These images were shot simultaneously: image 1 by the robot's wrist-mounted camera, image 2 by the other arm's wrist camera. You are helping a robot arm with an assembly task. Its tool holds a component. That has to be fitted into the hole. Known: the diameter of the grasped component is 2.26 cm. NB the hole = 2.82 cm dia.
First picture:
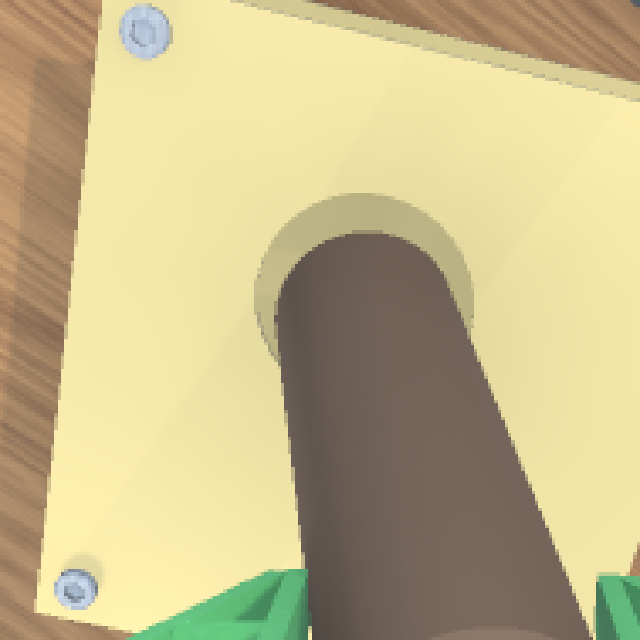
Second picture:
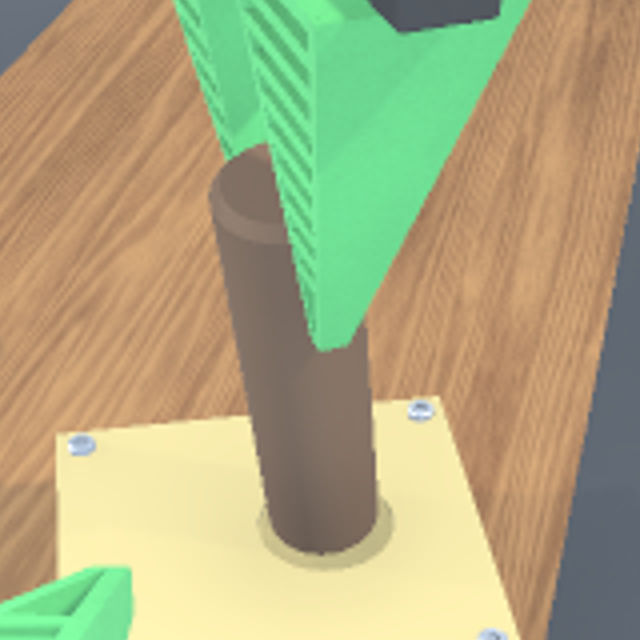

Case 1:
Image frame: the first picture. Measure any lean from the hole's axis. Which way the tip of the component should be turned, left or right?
It should be turned to the right.

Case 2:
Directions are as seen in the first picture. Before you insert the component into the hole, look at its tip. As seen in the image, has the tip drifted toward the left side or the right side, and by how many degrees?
The left side, 10.9 degrees

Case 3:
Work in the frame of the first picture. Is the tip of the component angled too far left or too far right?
Too far left

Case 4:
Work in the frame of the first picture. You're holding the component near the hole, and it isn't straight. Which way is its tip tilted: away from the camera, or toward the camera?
toward

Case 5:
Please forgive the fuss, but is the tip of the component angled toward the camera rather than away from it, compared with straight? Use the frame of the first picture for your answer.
Yes
